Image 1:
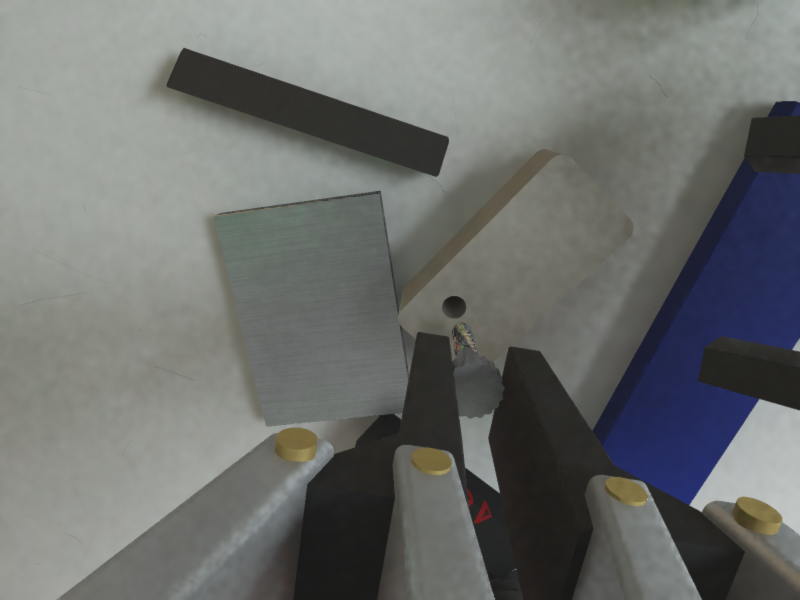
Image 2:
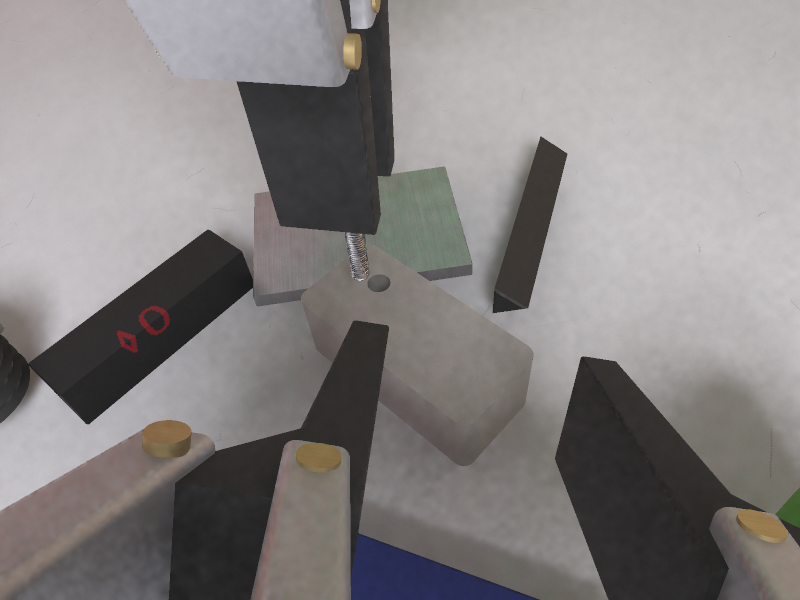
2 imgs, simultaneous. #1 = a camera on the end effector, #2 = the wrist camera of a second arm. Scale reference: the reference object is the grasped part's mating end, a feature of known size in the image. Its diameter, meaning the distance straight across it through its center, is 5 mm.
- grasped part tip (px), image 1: (461, 331)
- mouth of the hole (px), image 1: (454, 307)
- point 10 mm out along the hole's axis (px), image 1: (455, 320)
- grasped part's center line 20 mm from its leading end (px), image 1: (467, 362)
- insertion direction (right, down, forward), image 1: [0.05, -0.32, 0.95]
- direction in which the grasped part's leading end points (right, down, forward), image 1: [0.03, -0.29, 0.96]
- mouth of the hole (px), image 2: (378, 283)
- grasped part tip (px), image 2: (360, 273)
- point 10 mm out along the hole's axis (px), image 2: (375, 258)
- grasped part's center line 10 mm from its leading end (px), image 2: (356, 248)
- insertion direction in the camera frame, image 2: [0.07, 0.62, 0.78]
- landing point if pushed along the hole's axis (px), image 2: (363, 288)
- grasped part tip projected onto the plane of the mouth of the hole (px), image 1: (460, 322)
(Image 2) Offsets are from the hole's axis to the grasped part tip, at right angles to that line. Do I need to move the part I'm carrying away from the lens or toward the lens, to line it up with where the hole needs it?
I need to move it away from the lens.
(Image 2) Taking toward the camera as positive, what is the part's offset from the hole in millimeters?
1.1 mm
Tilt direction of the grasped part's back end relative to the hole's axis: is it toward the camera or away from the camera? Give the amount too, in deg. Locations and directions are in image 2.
1° toward
